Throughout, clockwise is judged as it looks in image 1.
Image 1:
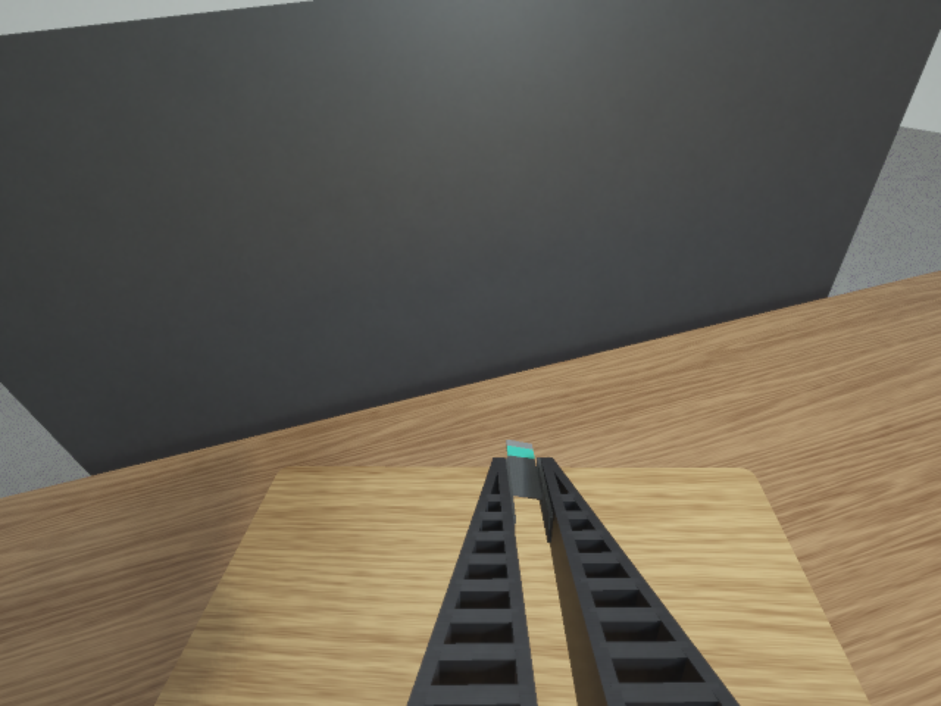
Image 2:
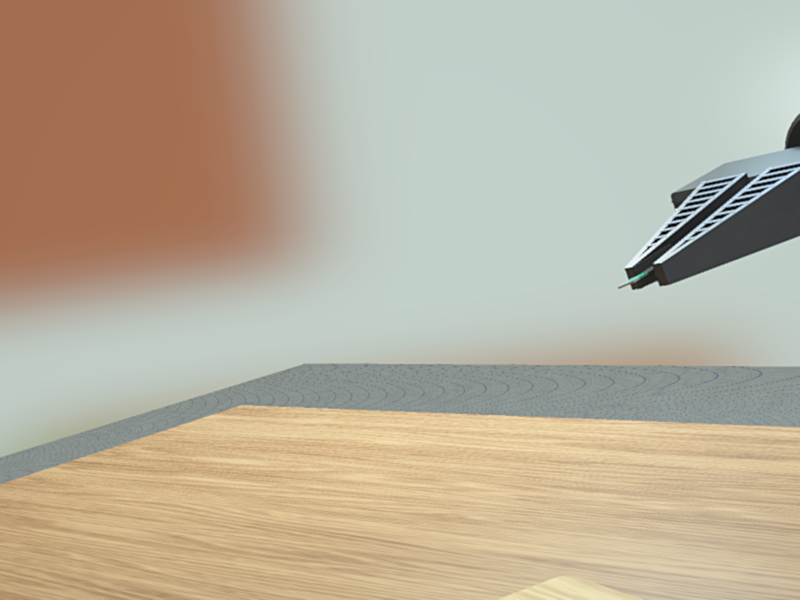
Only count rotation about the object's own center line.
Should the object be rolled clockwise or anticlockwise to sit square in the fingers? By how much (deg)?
Anticlockwise, 12 degrees

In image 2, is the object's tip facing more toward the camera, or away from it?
Toward

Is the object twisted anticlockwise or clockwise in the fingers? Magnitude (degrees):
Clockwise, 12 degrees
